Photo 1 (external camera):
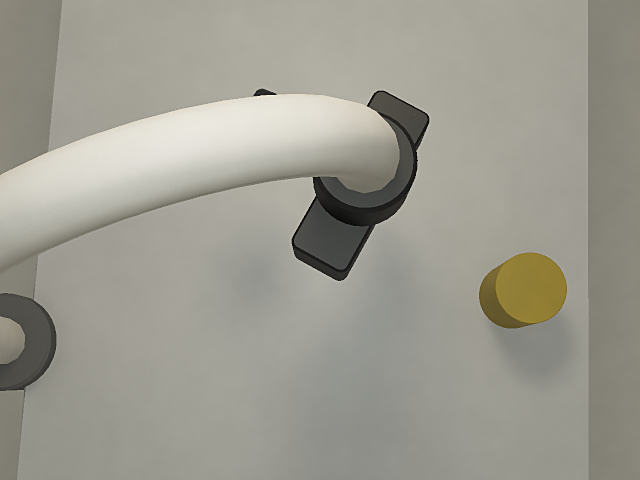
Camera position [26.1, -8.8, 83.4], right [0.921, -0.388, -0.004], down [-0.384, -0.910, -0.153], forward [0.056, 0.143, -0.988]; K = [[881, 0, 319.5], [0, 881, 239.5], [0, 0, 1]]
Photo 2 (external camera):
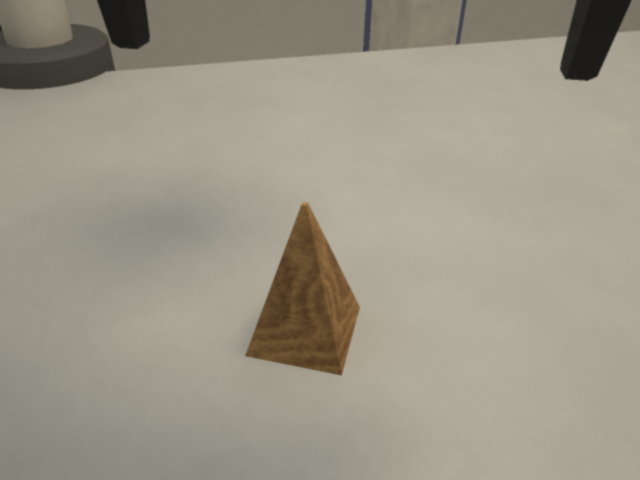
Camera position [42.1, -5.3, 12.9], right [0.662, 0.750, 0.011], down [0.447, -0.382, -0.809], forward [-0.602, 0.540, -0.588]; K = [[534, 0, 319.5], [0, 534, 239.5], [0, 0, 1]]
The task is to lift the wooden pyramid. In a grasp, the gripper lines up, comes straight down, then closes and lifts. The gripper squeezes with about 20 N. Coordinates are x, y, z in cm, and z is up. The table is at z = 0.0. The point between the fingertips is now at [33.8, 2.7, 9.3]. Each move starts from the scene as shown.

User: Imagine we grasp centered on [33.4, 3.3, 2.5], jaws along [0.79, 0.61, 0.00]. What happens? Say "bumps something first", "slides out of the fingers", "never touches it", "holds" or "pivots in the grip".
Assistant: holds

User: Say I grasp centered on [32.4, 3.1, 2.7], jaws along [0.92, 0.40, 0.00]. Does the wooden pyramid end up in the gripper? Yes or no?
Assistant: Yes

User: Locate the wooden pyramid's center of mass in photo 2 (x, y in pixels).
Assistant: [305, 301]

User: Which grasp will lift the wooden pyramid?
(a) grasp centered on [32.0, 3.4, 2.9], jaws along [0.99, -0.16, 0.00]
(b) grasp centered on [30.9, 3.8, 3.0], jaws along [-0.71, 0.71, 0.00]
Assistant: (b)
